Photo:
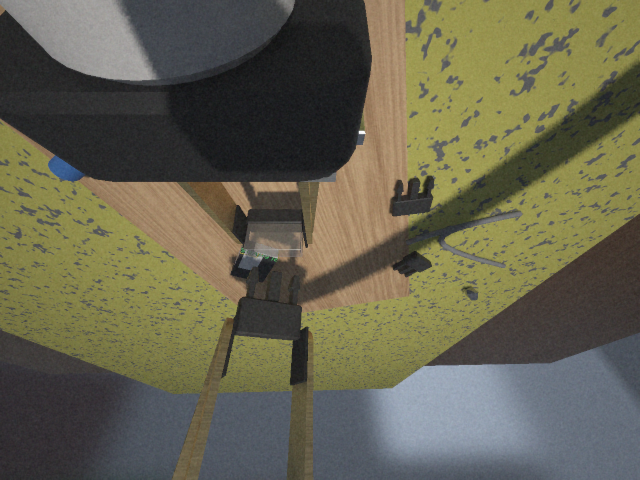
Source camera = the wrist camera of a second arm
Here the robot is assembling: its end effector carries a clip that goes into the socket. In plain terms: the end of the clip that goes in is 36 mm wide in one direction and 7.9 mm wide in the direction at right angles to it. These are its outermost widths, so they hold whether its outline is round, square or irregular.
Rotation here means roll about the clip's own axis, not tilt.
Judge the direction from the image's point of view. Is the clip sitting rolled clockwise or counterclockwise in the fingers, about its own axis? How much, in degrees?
clockwise, 0.3°
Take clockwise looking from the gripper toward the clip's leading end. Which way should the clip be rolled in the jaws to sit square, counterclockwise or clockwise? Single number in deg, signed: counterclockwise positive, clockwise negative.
+0.3
